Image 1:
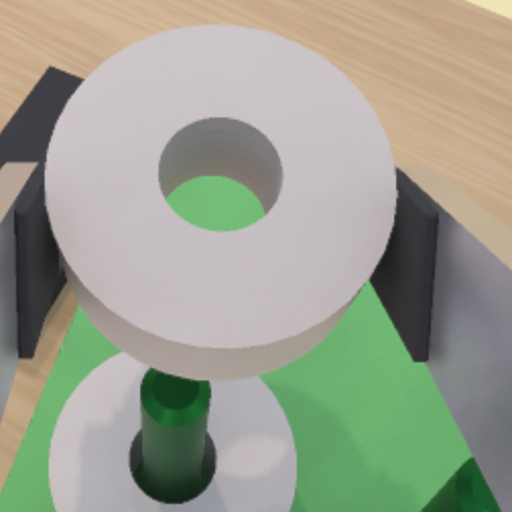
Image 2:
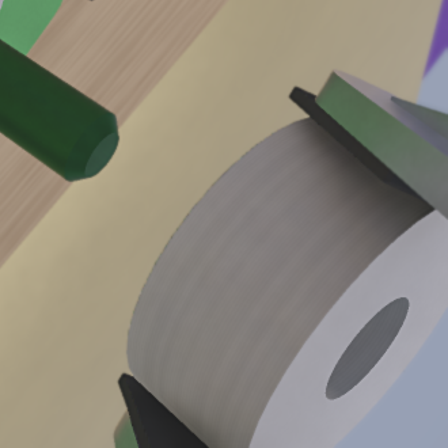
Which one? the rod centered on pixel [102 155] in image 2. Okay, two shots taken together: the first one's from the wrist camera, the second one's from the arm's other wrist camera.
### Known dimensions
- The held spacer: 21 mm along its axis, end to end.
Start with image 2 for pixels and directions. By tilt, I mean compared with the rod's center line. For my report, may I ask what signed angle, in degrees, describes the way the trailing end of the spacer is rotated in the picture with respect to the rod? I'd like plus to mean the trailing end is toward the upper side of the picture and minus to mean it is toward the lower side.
-3°
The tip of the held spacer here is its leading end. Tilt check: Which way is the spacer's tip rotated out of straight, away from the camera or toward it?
The tip is rotated 9° away from the camera.
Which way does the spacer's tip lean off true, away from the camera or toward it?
Away
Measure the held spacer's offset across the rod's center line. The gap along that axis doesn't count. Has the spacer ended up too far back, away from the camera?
Yes
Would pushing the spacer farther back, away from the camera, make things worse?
Yes
